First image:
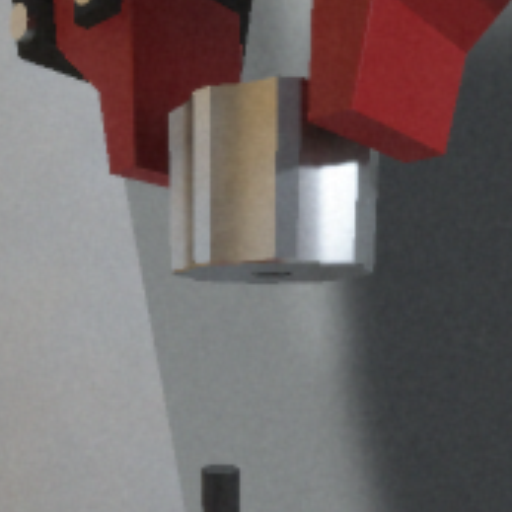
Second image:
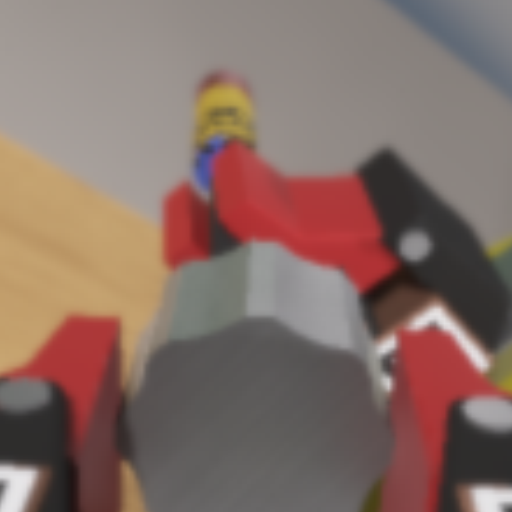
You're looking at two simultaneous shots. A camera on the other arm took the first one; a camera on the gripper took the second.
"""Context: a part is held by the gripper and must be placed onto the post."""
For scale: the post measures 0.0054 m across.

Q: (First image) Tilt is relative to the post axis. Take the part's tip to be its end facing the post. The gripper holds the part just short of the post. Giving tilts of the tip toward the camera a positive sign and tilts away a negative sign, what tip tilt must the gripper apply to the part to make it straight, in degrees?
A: -5°
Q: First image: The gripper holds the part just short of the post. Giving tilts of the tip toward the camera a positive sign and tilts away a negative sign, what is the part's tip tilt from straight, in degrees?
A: +5°
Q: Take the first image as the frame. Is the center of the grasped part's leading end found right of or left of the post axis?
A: right
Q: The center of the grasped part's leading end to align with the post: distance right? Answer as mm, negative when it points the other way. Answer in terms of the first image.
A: -7.1
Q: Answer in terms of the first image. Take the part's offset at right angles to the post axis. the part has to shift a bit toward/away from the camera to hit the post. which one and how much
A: toward, 4.2 mm
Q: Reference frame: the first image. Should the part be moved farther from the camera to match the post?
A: No
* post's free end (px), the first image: [220, 468]
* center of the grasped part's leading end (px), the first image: [271, 274]
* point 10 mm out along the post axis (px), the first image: [219, 399]
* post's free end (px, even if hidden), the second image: [228, 298]
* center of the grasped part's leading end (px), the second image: [257, 350]
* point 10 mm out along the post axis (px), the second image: [229, 335]
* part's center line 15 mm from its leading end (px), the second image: [255, 418]
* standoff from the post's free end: 26.4 mm
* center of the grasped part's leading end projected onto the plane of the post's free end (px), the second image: [250, 249]
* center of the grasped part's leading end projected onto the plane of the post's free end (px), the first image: [269, 461]
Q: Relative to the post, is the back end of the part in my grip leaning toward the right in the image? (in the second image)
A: No
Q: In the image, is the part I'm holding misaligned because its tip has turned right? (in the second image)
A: Yes
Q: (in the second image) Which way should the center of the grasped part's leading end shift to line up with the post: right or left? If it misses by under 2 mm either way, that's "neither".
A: left
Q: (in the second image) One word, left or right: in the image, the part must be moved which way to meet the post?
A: left
